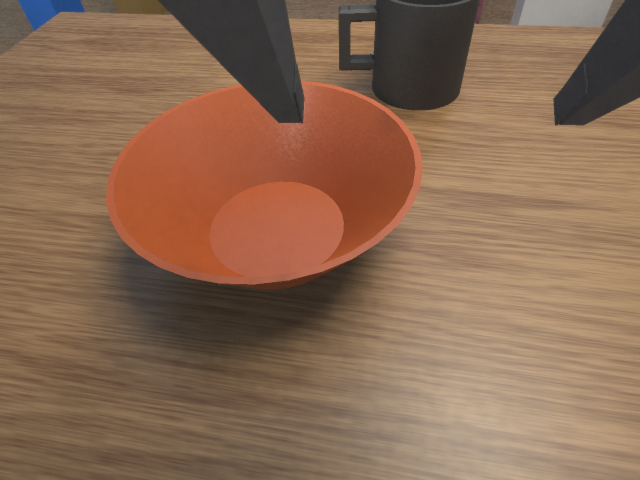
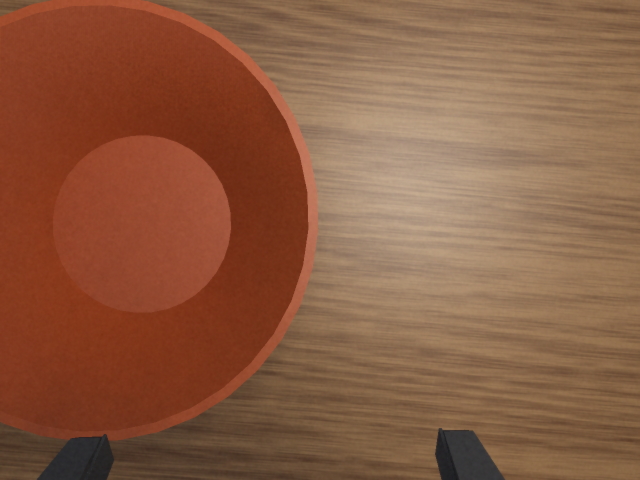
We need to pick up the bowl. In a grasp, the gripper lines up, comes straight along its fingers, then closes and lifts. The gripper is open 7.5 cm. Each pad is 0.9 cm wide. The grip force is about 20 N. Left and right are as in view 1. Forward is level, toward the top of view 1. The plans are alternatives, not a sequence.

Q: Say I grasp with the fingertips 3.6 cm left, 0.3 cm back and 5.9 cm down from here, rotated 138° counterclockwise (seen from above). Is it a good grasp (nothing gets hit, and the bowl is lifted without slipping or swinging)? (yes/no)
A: no

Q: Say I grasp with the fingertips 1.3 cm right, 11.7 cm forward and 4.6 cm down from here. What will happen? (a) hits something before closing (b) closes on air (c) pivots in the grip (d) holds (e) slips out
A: b

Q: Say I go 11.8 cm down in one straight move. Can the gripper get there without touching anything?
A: No.

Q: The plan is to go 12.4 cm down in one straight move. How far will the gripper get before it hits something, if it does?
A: About 7.2 cm

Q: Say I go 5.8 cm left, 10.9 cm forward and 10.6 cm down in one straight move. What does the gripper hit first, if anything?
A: The bowl
